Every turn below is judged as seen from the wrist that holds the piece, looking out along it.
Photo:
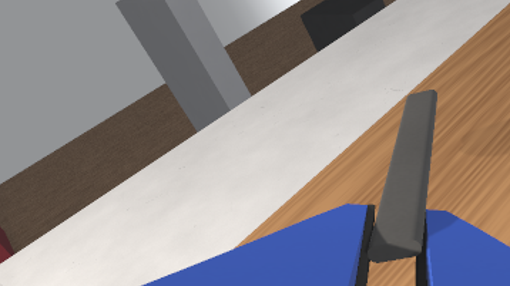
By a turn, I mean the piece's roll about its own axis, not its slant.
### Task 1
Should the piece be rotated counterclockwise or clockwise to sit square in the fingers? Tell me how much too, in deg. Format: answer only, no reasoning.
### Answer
Clockwise, 18°

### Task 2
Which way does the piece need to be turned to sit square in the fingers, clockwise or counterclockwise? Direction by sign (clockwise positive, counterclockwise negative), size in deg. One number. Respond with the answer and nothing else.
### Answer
18
